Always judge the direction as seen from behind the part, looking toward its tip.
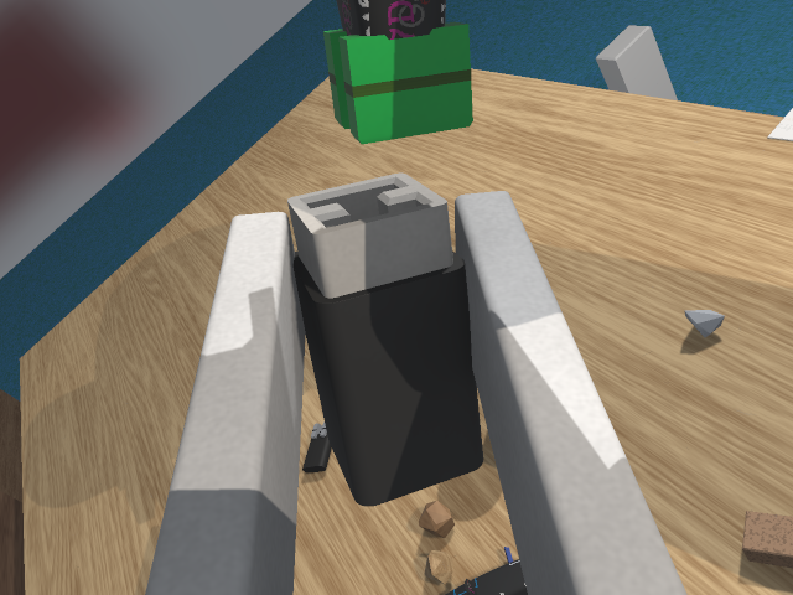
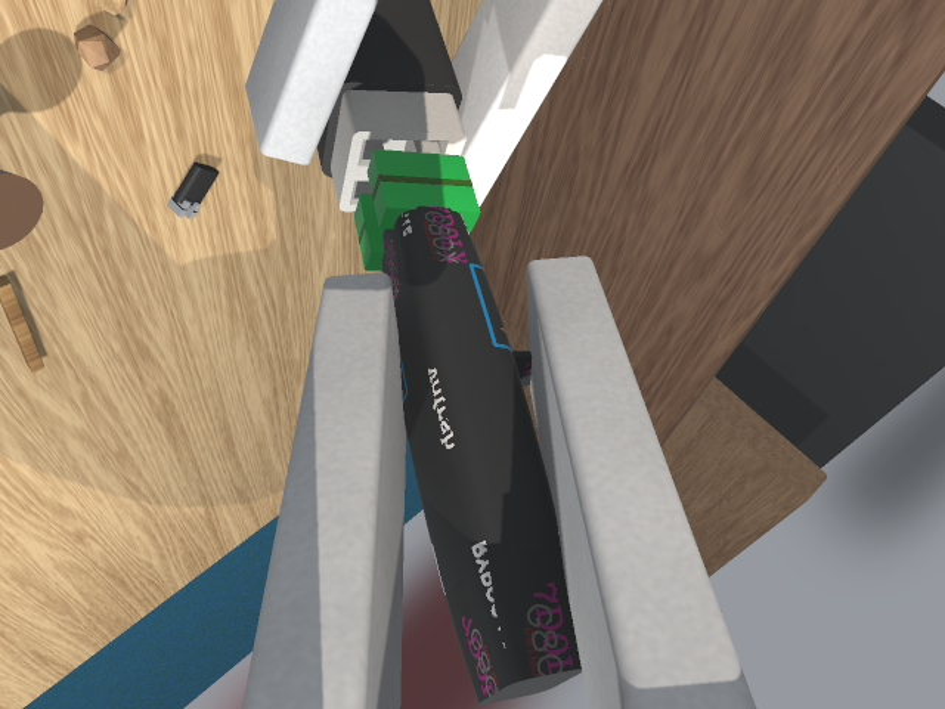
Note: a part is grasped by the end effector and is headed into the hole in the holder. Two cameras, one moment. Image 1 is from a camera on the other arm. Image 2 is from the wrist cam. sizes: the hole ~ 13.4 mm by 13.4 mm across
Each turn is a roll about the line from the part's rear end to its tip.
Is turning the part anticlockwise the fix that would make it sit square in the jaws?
yes

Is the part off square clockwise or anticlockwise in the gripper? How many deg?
21 degrees clockwise
